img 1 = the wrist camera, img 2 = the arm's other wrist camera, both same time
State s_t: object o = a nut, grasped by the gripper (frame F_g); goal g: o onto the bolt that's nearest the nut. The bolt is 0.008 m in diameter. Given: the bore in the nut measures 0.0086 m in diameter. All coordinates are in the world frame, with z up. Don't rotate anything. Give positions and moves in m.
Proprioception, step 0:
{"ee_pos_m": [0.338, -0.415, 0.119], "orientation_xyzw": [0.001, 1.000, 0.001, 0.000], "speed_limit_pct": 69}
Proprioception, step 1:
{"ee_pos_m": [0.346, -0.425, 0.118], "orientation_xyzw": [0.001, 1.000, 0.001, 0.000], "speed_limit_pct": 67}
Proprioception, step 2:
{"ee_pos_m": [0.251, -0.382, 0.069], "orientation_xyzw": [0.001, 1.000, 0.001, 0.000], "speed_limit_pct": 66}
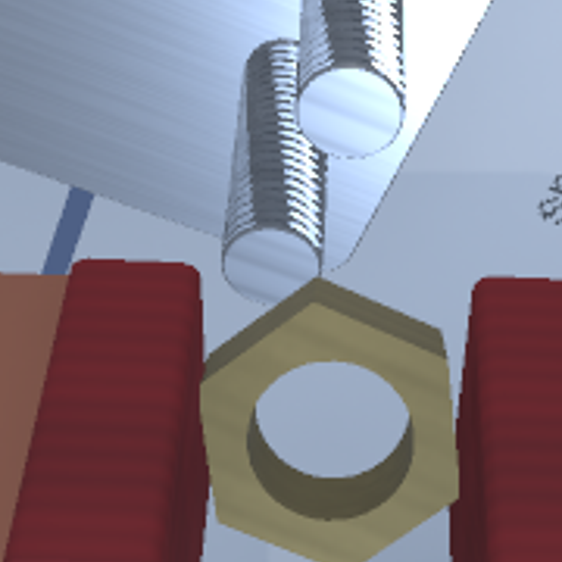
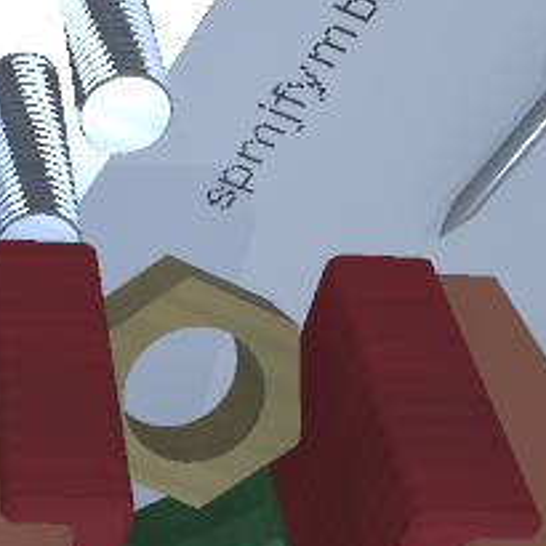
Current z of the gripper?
0.069 m
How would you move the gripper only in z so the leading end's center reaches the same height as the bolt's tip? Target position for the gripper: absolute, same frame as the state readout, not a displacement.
[0.251, -0.382, 0.039]
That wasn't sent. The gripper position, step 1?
[0.346, -0.425, 0.118]
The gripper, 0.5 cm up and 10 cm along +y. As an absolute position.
[0.251, -0.282, 0.074]
